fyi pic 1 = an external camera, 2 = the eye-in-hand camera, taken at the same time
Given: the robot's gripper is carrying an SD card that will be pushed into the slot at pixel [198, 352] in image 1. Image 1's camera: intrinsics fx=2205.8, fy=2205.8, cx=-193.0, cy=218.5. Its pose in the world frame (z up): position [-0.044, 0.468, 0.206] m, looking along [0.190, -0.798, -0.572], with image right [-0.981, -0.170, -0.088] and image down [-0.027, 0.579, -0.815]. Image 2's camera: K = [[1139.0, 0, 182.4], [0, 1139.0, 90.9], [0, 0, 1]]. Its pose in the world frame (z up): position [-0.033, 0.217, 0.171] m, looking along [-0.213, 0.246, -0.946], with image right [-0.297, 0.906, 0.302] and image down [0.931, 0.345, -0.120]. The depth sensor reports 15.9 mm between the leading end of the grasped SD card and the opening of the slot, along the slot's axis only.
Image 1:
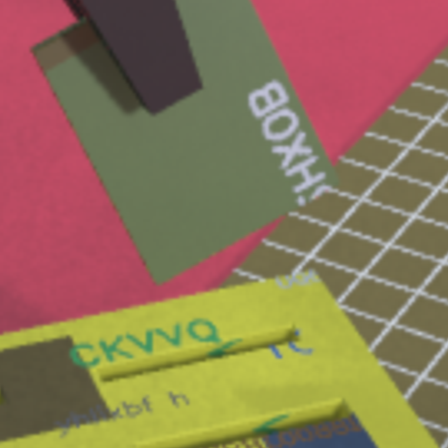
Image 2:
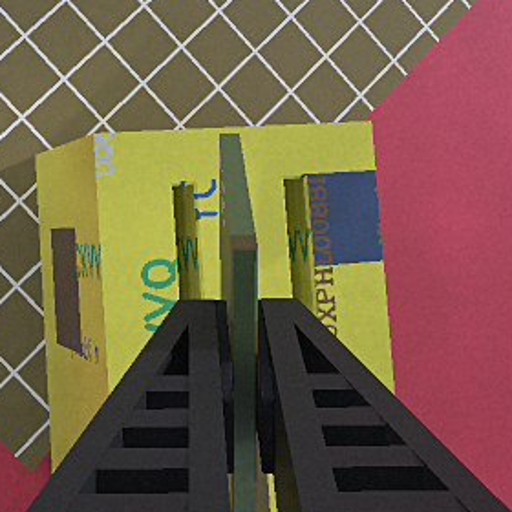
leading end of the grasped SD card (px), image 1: (246, 233)
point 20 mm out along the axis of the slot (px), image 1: (200, 215)
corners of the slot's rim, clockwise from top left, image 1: (95, 366), (291, 325), (300, 338), (102, 380)
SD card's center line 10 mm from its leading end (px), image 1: (209, 160)
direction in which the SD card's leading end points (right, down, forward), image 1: [0.48, 0.82, 0.30]
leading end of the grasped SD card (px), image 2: (229, 239)
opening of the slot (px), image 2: (190, 287)
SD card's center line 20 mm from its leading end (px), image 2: (237, 322)
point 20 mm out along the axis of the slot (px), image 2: (250, 296)
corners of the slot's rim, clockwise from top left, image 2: (172, 185), (194, 184), (208, 390), (186, 393)
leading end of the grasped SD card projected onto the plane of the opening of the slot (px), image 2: (184, 239)
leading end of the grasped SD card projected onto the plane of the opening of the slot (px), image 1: (243, 341)
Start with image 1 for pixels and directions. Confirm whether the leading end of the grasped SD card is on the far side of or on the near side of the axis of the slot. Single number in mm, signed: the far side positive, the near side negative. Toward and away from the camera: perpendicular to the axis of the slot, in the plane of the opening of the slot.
2.5
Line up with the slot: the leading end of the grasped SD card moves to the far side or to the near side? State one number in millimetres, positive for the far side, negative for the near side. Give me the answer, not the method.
-2.5
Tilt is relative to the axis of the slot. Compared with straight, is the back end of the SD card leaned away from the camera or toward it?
Away from the camera
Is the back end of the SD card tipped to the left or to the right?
left
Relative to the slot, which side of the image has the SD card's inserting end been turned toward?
Right
